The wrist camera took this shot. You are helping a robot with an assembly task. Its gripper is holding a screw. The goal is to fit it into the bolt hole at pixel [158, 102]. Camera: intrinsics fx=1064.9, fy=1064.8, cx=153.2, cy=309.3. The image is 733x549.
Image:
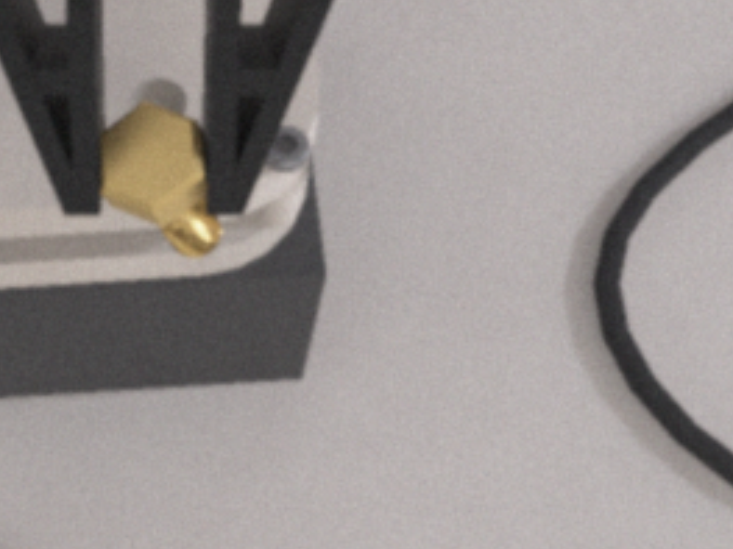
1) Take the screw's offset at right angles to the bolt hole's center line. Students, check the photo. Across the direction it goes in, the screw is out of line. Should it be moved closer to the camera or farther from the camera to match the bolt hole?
Farther
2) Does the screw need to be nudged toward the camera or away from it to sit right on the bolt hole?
Away from it
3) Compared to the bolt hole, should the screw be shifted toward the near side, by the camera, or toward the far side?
Toward the far side, 22.6 mm.
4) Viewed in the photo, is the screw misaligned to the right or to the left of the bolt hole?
Right
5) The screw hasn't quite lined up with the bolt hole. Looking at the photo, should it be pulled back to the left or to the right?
It should be pulled back to the left.
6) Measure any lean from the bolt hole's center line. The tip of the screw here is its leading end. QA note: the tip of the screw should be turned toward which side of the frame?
Left
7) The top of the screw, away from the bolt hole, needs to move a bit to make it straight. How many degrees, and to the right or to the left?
10° to the right
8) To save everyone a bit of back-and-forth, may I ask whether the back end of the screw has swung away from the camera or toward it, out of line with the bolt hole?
Toward
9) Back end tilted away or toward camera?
toward
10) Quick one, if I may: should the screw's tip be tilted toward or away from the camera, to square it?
Toward
